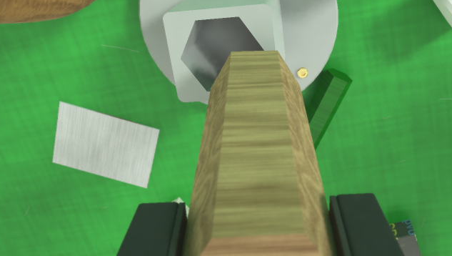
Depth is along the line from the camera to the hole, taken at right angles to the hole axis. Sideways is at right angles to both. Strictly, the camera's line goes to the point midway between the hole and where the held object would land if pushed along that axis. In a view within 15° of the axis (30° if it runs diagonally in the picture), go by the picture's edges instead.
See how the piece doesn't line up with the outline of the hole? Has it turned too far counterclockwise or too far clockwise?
clockwise
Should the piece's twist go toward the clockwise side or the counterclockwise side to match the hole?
counterclockwise
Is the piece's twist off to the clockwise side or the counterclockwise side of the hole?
clockwise
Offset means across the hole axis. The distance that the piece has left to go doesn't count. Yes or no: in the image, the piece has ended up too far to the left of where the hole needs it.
No
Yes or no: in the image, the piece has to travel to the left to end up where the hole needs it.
Yes
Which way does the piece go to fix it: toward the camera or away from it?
Toward the camera, 3 mm.
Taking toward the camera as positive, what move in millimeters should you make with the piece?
3 mm
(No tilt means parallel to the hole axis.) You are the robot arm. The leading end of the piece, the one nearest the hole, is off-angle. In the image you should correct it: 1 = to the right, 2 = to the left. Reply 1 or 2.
1
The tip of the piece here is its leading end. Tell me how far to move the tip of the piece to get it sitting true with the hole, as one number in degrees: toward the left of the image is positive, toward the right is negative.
-8°
